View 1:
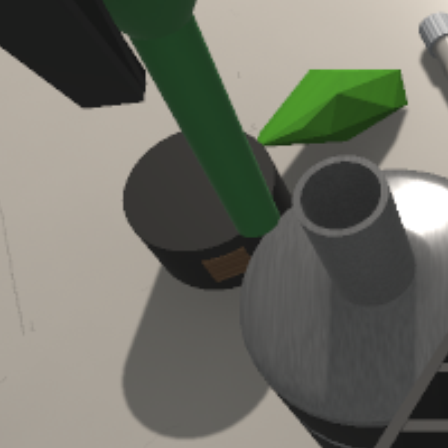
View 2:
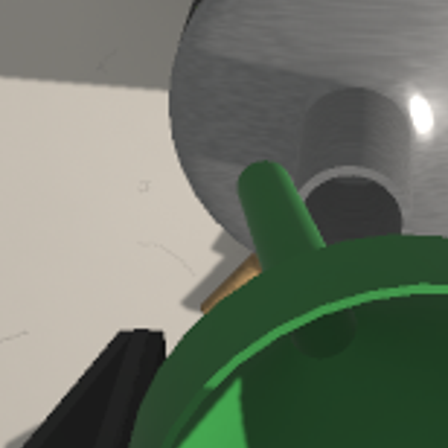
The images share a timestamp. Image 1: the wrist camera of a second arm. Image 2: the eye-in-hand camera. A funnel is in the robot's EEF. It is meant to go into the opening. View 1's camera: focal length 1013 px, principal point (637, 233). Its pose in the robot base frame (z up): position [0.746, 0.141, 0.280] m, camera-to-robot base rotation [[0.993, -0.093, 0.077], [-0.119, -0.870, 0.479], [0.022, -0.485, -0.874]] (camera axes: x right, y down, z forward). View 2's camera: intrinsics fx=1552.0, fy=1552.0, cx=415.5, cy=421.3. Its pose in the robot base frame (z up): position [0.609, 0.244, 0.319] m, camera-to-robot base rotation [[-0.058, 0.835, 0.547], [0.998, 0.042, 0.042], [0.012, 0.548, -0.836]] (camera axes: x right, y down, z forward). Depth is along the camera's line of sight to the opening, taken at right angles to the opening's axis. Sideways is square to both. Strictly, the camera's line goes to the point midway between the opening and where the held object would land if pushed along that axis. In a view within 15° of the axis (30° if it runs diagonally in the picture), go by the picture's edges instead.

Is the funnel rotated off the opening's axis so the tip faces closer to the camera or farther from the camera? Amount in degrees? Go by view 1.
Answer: closer, 13°

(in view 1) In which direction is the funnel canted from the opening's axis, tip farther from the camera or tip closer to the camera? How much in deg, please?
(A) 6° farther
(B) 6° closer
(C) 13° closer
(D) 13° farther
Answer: C

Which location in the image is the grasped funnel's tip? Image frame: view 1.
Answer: (257, 221)

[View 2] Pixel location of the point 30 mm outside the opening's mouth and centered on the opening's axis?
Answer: (345, 328)

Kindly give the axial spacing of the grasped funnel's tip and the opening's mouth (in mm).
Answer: 12.2 mm

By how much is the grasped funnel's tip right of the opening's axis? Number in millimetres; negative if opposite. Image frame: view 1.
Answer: -14.5

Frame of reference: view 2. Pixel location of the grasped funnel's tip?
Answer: (263, 186)

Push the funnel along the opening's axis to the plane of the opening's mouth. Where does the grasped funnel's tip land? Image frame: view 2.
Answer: (270, 149)

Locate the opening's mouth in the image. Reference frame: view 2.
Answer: (350, 223)

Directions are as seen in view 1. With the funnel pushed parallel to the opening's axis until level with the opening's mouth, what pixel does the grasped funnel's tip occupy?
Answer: (278, 255)

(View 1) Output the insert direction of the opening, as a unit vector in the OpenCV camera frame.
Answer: [-0.02, 0.48, 0.87]

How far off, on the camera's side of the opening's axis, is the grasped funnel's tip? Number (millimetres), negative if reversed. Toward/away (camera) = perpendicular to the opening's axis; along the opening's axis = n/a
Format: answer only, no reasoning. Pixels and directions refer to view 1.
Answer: 6.0

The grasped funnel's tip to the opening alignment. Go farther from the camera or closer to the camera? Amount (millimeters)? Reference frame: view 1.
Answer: farther, 6.0 mm

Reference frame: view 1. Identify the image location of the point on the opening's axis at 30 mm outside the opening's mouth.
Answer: (296, 96)

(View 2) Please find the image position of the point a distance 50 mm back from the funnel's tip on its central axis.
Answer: (339, 367)

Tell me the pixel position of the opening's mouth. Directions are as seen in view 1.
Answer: (340, 194)

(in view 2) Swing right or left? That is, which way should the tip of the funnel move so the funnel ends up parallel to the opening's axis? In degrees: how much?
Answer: right, 13°

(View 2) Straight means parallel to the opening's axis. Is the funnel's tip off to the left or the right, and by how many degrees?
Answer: The left, 13°
